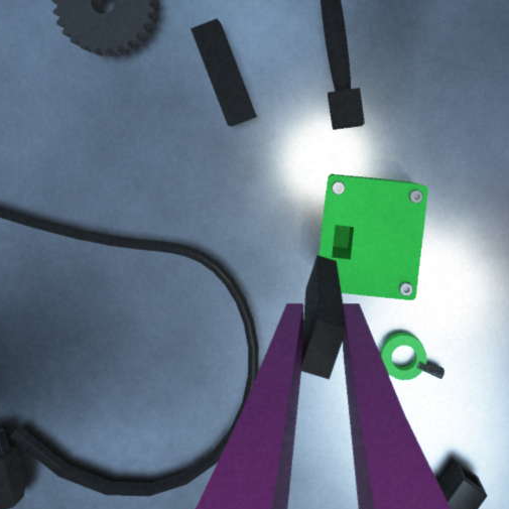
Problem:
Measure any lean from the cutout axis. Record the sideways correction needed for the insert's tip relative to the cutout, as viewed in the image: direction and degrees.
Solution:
Right, 2°
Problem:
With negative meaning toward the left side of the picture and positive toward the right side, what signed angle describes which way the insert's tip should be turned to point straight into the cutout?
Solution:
+2°
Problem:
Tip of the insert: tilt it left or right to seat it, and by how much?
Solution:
Right by 2°
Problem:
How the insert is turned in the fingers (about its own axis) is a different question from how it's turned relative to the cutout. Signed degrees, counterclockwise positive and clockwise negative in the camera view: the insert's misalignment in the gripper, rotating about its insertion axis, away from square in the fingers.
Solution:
-18°
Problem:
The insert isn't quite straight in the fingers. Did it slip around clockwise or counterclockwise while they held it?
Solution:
It slipped around clockwise, 18 degrees.
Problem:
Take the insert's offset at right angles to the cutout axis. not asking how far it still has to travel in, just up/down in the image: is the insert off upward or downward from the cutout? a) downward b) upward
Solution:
a
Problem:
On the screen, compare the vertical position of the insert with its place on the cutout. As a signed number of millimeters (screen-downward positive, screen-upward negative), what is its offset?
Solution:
+7.9 mm
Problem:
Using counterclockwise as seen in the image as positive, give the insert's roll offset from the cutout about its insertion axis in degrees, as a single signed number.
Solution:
-12
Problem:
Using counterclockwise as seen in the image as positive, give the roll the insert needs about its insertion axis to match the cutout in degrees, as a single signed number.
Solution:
12
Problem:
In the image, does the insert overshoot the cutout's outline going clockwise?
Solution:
Yes.
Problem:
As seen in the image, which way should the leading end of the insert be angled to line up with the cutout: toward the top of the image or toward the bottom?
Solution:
bottom
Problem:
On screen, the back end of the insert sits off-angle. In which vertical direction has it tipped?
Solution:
Down
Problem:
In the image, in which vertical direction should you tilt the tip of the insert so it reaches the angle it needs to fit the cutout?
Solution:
Down
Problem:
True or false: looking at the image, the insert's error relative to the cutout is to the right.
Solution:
False
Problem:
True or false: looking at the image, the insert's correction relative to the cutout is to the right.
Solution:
True
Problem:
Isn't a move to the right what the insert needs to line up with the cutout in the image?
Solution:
Yes
